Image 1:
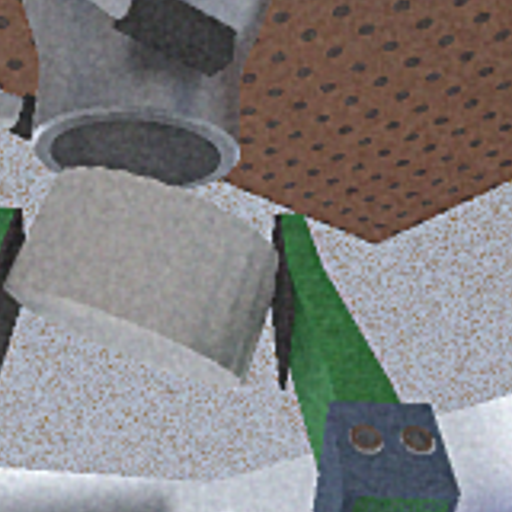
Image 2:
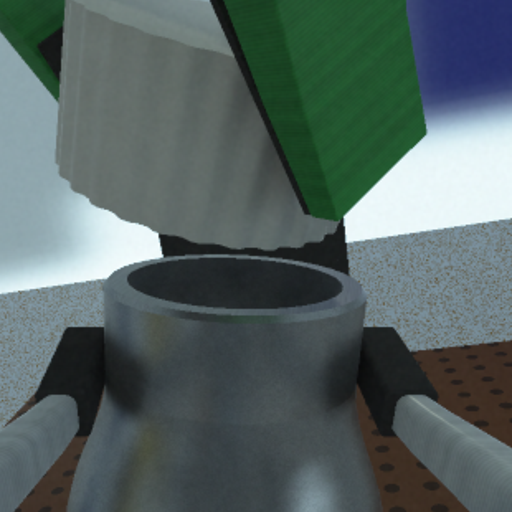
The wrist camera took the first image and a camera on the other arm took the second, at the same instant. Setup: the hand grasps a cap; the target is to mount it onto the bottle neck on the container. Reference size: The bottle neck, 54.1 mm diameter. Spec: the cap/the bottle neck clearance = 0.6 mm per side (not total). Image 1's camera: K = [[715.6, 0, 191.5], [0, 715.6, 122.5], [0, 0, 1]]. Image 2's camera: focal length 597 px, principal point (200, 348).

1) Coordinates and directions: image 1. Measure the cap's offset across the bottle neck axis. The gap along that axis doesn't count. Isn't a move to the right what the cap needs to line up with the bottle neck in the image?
No
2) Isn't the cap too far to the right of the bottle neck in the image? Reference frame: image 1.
Yes
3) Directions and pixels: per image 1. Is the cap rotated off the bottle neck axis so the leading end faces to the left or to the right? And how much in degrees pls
19° right
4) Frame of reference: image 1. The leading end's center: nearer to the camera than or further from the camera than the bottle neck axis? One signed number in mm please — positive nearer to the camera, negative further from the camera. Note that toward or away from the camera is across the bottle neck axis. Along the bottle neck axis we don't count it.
3.4
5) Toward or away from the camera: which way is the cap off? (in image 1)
Toward the camera
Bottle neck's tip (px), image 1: (135, 157)
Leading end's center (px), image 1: (167, 226)
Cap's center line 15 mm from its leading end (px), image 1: (144, 283)
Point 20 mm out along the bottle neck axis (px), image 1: (131, 232)
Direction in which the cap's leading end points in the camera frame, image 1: [0.35, -0.84, 0.42]
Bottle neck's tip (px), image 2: (234, 279)
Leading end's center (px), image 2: (201, 180)
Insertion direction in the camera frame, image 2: [-0.03, 0.94, 0.34]
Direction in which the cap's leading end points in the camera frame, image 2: [-0.20, 0.79, 0.58]
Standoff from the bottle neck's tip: 19.2 mm
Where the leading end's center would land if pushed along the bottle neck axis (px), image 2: (199, 272)
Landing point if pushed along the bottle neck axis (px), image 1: (169, 154)
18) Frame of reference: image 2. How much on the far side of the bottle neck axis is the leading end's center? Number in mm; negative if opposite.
5.6
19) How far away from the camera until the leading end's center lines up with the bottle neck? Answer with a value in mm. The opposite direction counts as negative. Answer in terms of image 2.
-5.6
